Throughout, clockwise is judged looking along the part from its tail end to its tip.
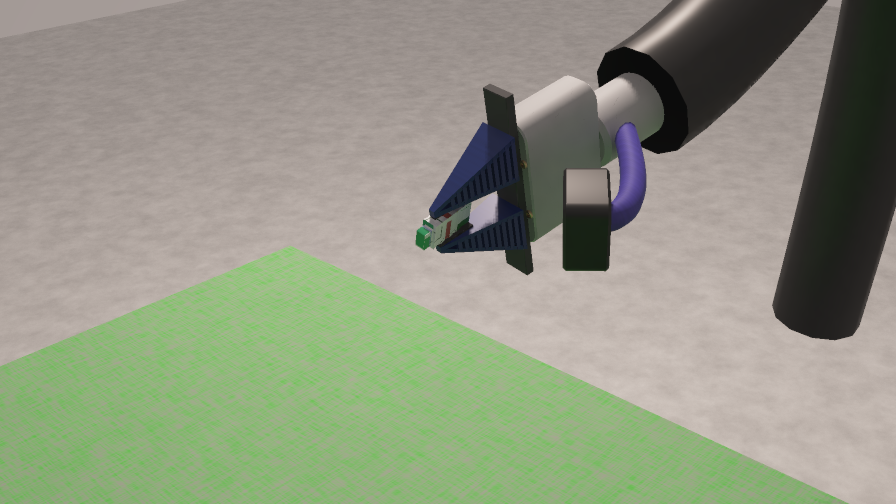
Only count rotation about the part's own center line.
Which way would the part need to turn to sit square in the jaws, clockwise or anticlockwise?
clockwise
